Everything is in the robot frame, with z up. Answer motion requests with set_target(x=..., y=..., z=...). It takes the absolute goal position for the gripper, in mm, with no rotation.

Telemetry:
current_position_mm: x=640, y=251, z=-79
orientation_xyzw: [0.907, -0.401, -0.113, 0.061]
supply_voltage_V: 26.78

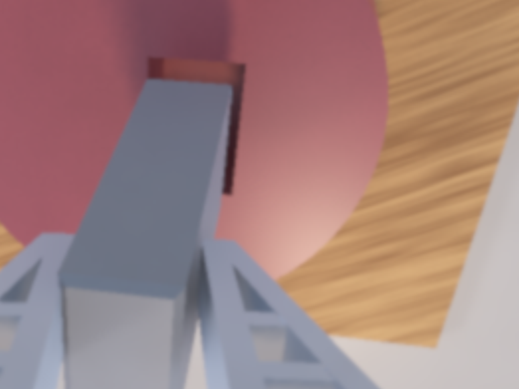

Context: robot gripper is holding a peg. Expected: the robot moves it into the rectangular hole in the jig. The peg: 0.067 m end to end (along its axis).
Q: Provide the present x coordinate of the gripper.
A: 640
